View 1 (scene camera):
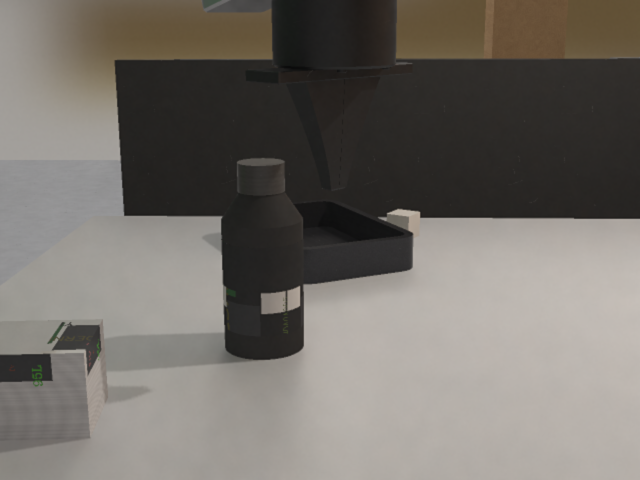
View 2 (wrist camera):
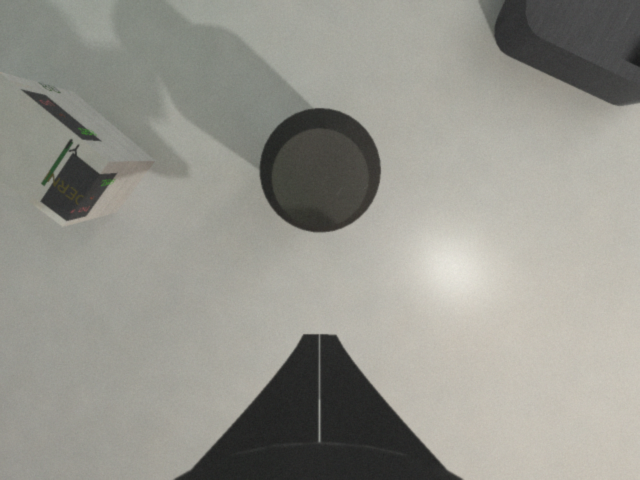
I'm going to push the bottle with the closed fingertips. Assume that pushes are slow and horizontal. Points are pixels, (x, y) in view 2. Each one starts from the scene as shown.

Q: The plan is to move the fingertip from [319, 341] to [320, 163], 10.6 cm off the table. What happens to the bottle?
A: It starts to tip over.

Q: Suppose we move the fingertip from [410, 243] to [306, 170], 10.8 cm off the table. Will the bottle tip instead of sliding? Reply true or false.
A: true
